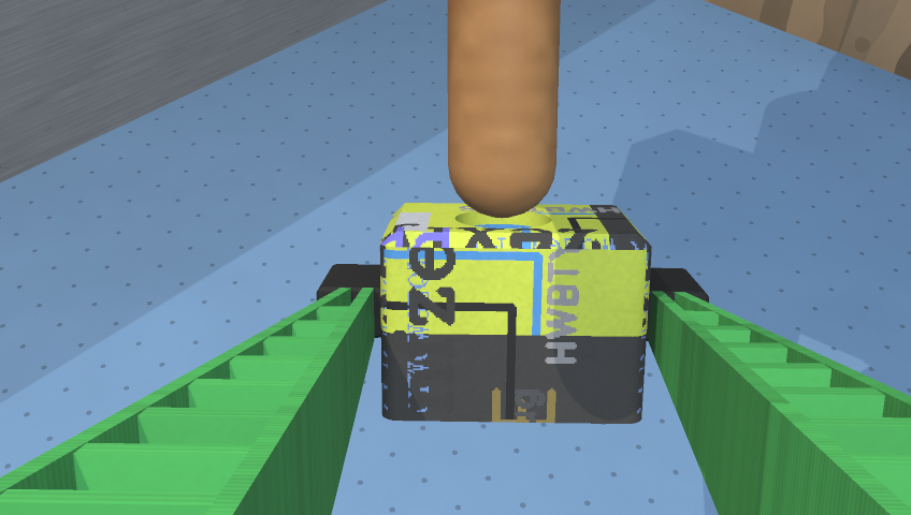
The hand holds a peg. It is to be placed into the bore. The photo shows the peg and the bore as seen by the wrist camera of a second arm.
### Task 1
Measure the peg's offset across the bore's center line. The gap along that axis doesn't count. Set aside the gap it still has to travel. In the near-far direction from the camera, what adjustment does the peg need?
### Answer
Move it farther from the camera.
